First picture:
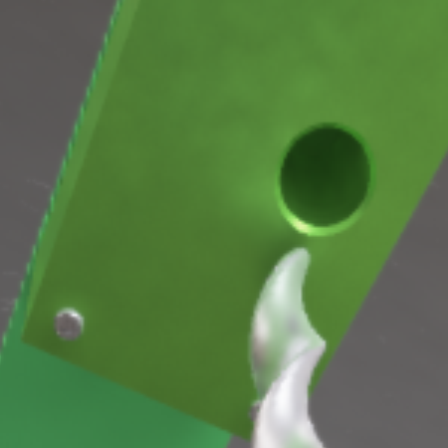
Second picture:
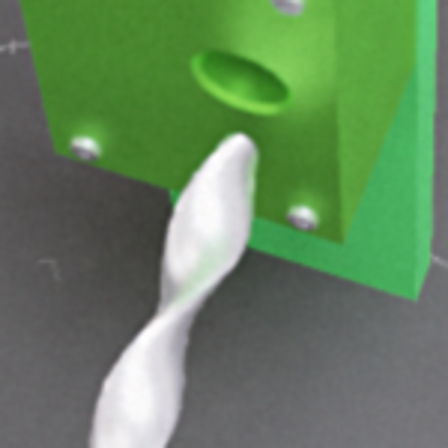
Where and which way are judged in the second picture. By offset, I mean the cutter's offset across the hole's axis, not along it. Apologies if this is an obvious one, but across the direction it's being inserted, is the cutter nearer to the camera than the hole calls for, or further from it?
further
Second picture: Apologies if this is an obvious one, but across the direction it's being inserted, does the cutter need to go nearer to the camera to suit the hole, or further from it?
nearer
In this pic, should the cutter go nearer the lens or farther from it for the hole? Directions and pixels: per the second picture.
Nearer
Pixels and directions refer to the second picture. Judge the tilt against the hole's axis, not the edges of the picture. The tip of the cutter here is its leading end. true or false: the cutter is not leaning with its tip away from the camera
true
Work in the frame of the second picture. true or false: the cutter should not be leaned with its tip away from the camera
false
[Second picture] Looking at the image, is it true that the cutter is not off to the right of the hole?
No
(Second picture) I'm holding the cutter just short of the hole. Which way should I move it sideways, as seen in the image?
Left.
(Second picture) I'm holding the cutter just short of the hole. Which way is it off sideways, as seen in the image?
Right.
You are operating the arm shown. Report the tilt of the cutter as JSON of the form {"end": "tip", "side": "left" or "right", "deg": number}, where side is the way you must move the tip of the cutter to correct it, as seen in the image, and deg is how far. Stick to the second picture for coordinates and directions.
{"end": "tip", "side": "right", "deg": 1.5}
